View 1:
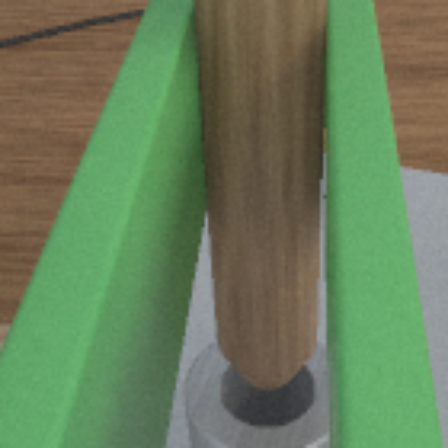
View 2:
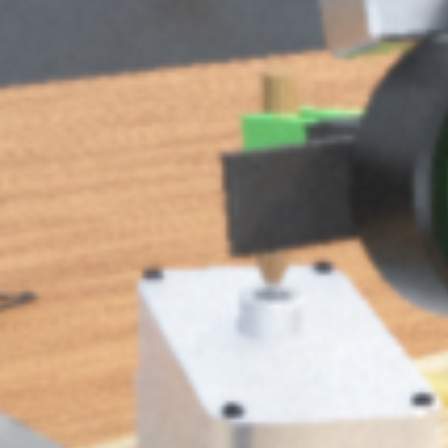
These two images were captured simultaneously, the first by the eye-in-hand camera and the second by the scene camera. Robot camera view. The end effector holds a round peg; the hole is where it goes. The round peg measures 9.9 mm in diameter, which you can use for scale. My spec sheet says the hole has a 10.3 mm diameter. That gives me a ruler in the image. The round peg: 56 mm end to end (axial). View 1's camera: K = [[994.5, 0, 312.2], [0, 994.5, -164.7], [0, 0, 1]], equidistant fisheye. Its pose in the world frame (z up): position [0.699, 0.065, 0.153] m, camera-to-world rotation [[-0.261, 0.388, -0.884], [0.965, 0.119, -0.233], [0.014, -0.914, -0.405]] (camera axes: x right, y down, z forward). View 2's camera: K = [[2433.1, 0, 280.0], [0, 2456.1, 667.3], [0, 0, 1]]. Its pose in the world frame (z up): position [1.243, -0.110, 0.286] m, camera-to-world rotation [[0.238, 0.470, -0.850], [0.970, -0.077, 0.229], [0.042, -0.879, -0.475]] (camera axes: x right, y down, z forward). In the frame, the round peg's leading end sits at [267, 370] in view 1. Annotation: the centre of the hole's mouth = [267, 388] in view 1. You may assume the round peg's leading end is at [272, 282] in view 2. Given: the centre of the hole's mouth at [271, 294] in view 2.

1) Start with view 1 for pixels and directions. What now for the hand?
It's lined up and straight, so push it straight in.

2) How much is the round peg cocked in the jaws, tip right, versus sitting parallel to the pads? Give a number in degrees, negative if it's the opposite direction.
-1
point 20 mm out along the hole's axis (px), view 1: [263, 269]
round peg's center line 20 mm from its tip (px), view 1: [264, 244]
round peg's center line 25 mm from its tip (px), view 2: [276, 191]
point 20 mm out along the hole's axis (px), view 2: [274, 222]
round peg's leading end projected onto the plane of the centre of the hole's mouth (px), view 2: [271, 294]
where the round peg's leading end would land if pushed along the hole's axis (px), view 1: [268, 388]
